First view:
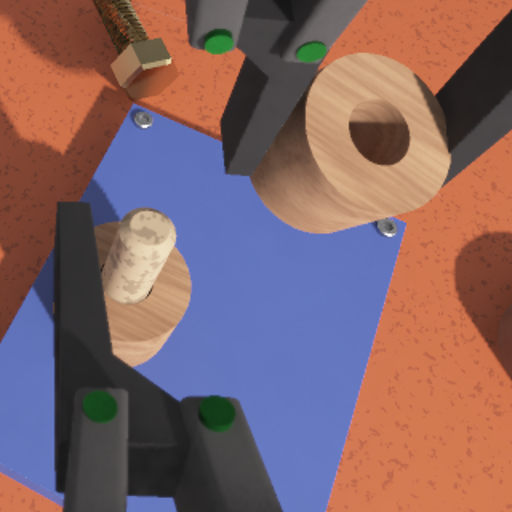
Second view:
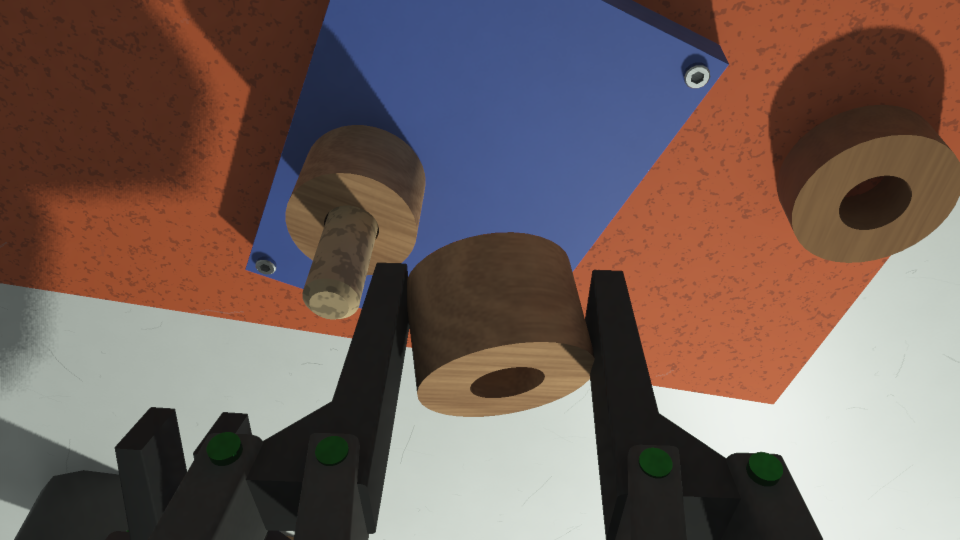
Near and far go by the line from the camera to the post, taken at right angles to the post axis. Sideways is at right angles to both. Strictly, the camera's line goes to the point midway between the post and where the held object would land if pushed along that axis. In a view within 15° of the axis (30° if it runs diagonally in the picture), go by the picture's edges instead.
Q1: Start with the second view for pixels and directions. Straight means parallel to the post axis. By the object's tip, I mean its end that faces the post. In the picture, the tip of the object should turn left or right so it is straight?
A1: right
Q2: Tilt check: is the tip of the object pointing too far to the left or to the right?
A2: left
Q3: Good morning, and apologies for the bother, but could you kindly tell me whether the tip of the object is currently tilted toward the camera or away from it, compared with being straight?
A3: Toward
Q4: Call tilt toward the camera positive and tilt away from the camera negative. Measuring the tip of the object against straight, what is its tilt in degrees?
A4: +14°
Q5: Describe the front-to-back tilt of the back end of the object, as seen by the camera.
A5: Leaning away from the camera
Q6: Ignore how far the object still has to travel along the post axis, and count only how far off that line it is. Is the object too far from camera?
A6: No
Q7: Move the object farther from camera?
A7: Yes
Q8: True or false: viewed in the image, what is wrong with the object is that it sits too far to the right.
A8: True
